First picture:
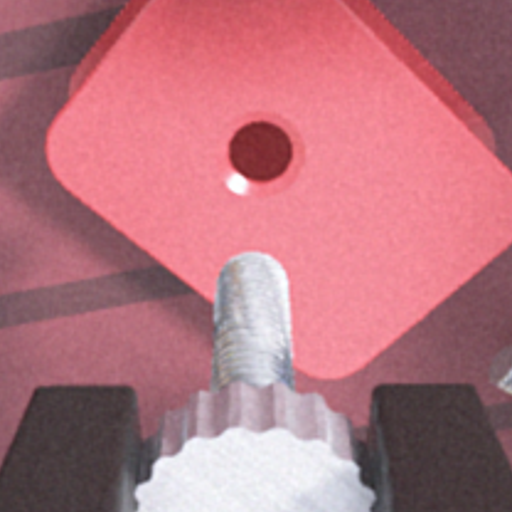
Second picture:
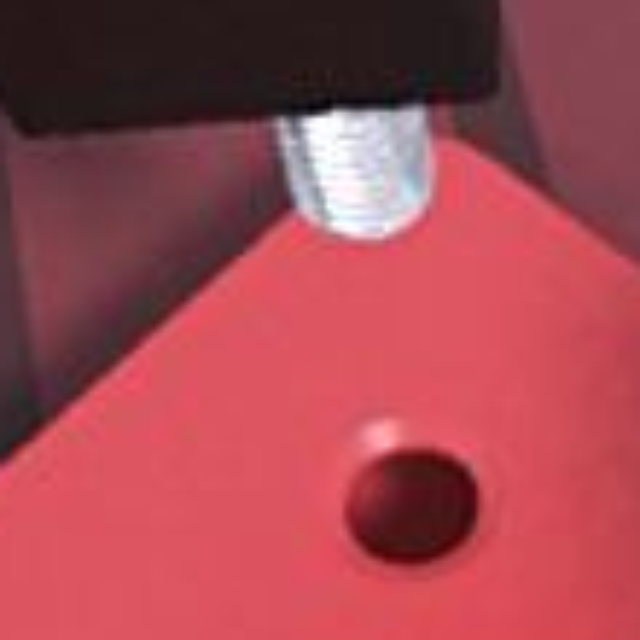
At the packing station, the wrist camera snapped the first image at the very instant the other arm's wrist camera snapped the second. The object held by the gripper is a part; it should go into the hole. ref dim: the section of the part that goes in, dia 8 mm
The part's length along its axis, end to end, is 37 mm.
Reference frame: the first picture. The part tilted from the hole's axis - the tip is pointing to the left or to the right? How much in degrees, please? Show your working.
Tip at [251, 282]
30 mm back along its center line: [253, 462]
If it were straight, that would be at [252, 462]
The difference has a component of 1.1 px to the right
At about 11.89 px/mm, that's 1.1 / 11.89 = 0.1 mm
Its back end leans asin(0.1 / 30) = 0° that way
So: 0 degrees
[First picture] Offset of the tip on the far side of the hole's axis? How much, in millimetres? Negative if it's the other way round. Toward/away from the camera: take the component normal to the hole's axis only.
0.0
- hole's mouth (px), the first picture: [260, 155]
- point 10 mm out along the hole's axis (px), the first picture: [261, 185]
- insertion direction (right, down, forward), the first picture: [0.01, -0.60, 0.80]
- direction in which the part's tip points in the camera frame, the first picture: [0.01, -0.60, 0.80]
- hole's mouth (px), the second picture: [411, 498]
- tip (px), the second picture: [362, 183]
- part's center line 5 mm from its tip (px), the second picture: [353, 129]
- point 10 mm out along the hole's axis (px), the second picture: [399, 425]
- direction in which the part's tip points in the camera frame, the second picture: [-0.04, 0.51, 0.86]
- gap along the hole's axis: 35.1 mm
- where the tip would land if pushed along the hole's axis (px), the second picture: [410, 480]
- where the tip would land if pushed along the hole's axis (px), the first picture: [250, 155]
